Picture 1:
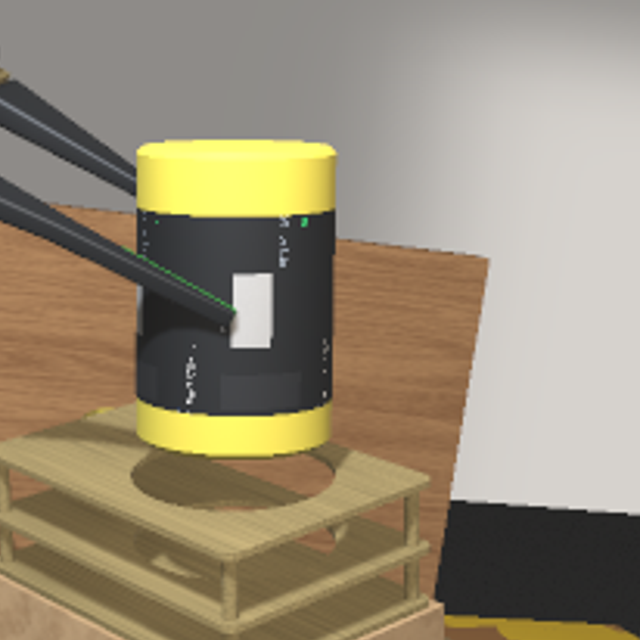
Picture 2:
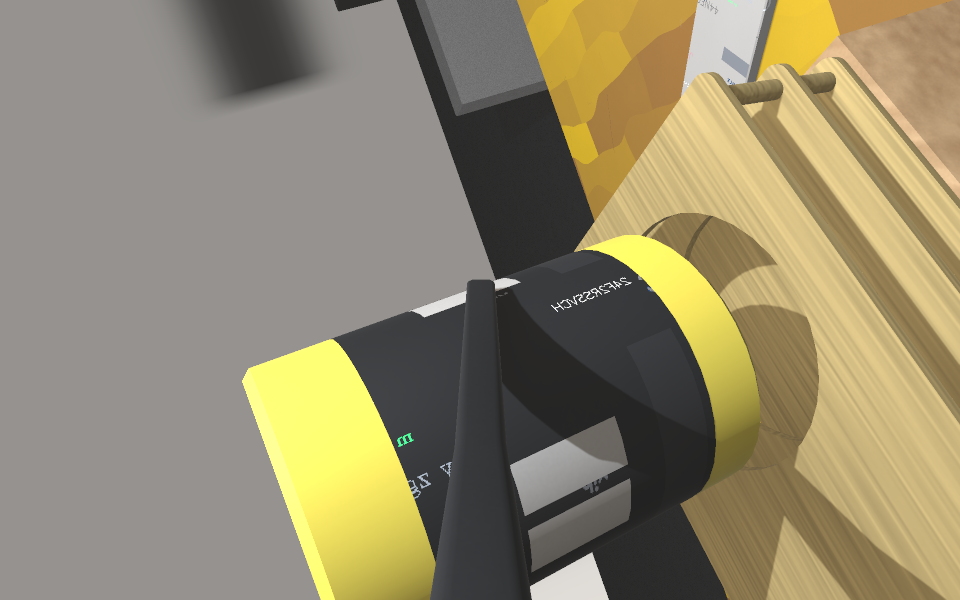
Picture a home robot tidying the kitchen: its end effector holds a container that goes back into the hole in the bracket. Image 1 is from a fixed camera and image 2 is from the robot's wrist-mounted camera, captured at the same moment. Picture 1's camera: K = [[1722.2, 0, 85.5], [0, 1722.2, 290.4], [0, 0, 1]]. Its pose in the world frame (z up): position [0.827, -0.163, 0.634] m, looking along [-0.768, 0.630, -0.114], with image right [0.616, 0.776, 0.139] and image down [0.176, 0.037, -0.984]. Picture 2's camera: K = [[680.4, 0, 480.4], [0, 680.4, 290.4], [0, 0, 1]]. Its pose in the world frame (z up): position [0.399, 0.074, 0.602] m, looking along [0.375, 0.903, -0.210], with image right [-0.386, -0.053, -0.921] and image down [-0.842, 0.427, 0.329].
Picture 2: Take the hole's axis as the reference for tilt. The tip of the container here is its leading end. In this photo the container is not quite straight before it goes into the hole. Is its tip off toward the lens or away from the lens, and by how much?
Toward the lens, 4°

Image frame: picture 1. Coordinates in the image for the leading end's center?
(233, 437)

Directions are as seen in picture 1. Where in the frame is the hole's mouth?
(232, 472)

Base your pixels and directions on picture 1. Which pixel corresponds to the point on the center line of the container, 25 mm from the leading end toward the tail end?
(233, 362)

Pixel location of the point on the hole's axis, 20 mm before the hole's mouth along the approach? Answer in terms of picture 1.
(231, 415)

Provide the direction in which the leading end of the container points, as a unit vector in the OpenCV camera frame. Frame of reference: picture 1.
[0.00, 0.99, 0.15]

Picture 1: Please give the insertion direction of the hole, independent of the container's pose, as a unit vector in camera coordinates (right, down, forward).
[0.04, 0.97, 0.25]

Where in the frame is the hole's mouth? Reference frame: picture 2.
(703, 342)

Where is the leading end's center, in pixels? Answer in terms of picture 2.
(665, 354)

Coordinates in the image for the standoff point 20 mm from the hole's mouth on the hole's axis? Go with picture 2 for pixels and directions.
(641, 363)

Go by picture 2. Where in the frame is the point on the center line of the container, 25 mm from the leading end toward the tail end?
(582, 391)

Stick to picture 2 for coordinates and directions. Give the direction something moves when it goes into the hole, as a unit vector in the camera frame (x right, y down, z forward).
[0.88, -0.22, 0.41]

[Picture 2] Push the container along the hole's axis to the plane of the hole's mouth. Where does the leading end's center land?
(702, 342)

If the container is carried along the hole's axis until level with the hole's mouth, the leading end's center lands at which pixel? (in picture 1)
(233, 472)
